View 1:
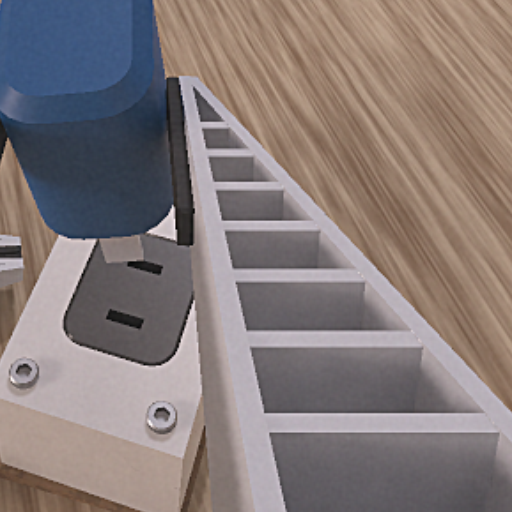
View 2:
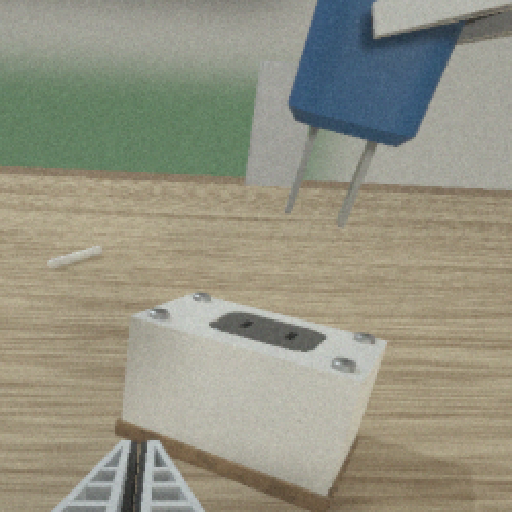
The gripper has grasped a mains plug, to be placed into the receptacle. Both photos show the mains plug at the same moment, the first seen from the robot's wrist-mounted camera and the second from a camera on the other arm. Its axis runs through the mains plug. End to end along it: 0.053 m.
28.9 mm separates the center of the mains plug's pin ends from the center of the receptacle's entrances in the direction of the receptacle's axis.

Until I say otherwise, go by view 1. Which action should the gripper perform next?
Tilt the mains plug's tail end 7 deg right and 7 deg away from the camera, pivoting on its tip. Roll it 18 deg clockwise, as seen from its tail end. Shift the mains plug 0.0018 m right and 0.0047 m away from the camera. Then slide it straight in.
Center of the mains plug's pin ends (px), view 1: [125, 225]
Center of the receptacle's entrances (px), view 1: [135, 291]
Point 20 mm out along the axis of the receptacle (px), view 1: [135, 232]
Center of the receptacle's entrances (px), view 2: [268, 329]
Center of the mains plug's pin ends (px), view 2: [313, 218]
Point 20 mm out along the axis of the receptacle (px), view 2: [285, 252]
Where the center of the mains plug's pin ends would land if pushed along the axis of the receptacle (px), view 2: [286, 334]
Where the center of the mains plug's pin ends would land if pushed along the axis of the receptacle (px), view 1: [126, 313]
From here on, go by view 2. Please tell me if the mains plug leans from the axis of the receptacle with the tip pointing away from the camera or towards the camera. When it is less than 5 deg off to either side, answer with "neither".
Away
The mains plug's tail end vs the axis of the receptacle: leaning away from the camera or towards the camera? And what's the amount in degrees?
Towards, 7 deg
